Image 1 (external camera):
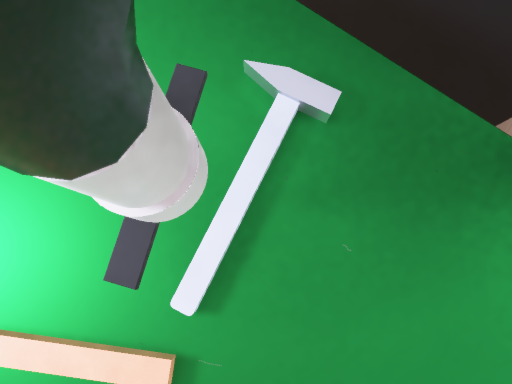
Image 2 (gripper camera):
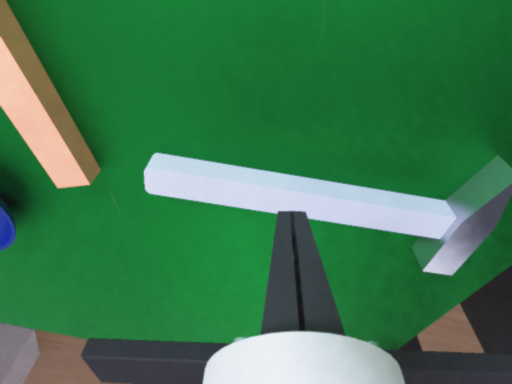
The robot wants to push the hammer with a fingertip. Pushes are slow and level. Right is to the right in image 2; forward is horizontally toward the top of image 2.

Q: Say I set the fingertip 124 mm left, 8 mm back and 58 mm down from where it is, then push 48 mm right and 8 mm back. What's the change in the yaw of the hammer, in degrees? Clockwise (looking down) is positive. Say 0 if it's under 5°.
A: 0
